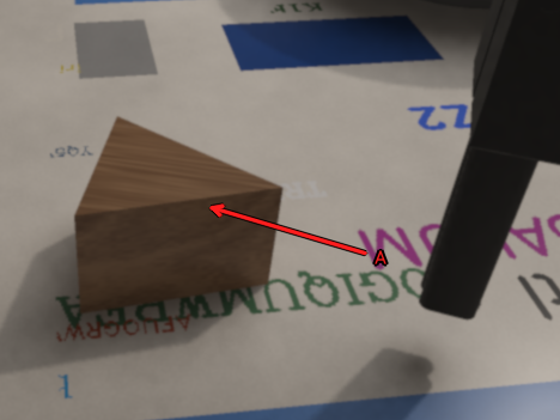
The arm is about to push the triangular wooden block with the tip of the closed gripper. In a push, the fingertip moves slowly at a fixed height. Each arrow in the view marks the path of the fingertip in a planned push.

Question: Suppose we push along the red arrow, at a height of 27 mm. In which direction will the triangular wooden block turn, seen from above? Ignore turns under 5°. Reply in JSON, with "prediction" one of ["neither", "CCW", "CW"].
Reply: {"prediction": "CCW"}
